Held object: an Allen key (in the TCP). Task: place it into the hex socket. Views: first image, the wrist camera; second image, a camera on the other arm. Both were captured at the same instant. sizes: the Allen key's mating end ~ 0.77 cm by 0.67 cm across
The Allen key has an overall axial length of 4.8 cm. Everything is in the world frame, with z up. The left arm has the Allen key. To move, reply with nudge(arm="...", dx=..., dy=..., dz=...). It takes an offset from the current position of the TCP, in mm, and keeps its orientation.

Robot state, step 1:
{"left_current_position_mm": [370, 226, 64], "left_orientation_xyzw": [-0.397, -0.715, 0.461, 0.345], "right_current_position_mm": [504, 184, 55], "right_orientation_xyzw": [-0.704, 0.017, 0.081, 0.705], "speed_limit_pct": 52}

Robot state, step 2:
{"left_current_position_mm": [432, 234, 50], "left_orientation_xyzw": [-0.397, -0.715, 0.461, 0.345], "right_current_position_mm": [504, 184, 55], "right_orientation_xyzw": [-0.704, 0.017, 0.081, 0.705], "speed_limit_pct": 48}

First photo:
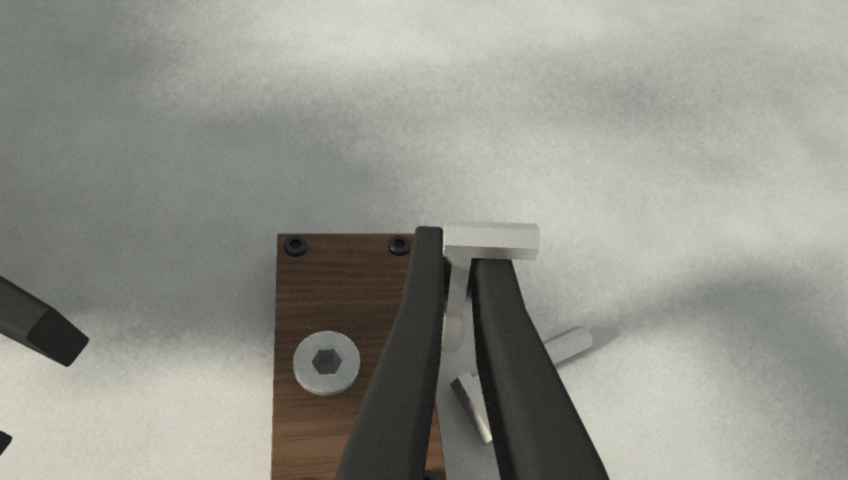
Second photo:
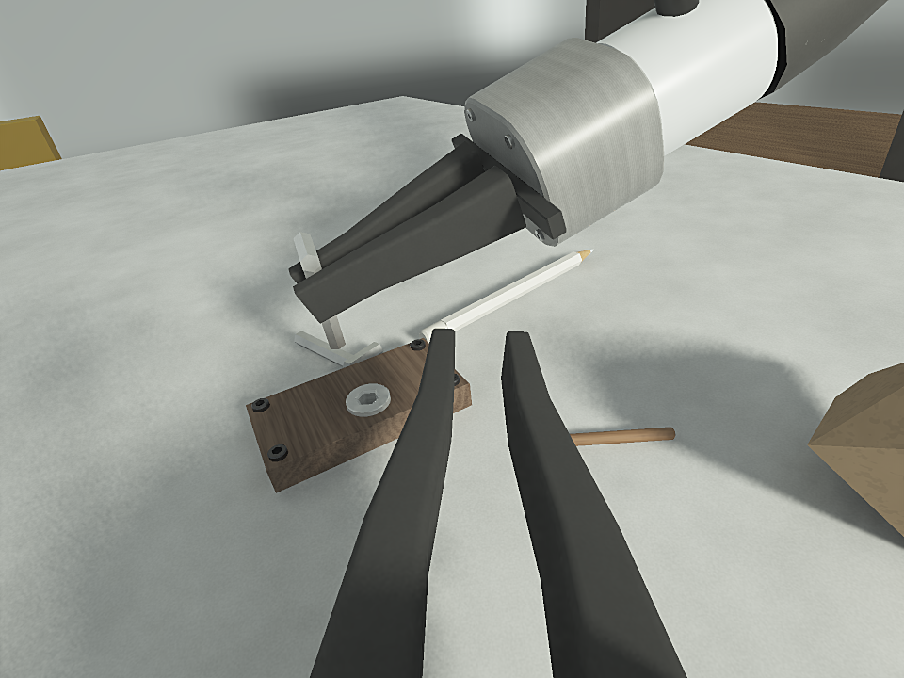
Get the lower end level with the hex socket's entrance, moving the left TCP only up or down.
nudge(arm="left", dx=0, dy=0, dz=-8)
